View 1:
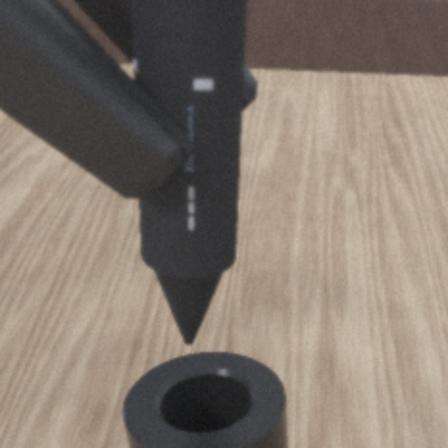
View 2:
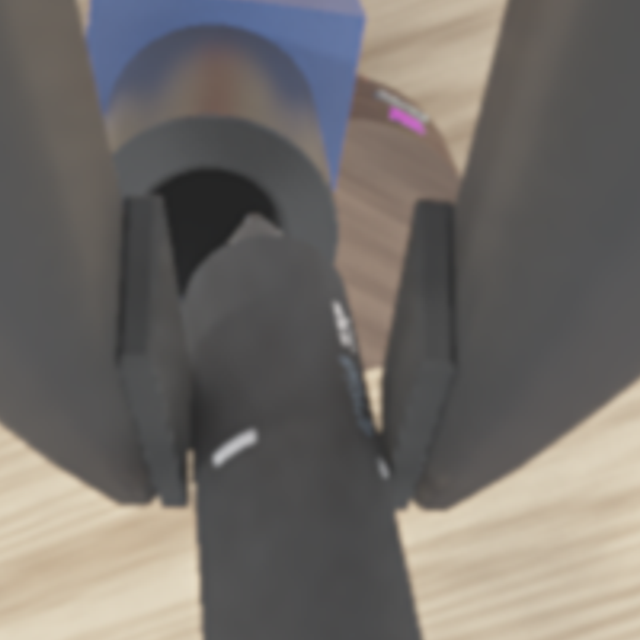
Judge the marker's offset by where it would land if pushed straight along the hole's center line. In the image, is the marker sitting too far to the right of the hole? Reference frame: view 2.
Yes
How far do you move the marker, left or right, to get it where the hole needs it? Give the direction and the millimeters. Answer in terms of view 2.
5 mm left
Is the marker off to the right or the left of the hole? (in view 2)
It's off to the right.
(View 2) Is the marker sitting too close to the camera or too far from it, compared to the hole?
Too close
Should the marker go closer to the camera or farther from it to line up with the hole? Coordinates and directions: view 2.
Farther
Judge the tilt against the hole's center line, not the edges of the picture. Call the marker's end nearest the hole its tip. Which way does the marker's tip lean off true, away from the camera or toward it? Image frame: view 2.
Toward
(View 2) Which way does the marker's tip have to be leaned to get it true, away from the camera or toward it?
Away
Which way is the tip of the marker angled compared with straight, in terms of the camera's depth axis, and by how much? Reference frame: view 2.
Toward the camera, 5°
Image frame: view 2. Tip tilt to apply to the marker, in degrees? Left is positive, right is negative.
-2°
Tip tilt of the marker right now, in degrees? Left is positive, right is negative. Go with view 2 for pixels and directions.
+2°
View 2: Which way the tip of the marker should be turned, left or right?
It should be turned to the right.
